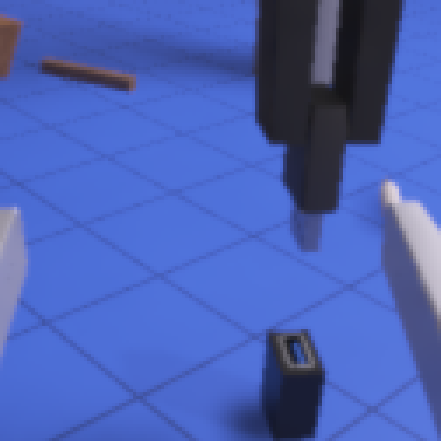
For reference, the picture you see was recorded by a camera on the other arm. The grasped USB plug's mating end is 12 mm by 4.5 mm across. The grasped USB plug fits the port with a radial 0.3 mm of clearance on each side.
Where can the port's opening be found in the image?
(296, 350)

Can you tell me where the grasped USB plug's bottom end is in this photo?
(303, 240)

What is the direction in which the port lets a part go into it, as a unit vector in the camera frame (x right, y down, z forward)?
[-0.05, 0.89, 0.44]

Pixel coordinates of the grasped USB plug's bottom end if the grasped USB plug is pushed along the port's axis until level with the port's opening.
(289, 355)

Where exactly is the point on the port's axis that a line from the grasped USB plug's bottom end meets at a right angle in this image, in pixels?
(310, 236)

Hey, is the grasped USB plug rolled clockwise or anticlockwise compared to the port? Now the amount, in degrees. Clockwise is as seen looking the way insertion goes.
Unclear from this view: probably between 25.0 deg clockwise and 7.0 deg anticlockwise. I'd look again from closer, or from another side.

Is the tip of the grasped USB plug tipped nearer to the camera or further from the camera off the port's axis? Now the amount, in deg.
0.0 deg
